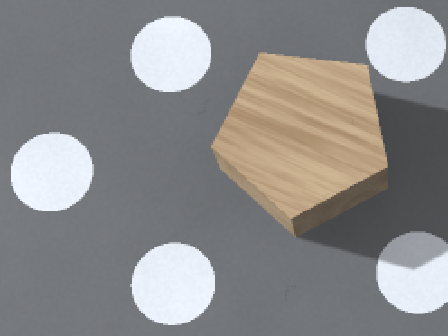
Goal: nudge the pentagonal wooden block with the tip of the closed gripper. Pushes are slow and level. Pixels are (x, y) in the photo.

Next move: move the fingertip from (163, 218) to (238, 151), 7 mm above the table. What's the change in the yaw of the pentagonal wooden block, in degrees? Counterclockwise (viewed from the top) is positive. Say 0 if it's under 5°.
-21
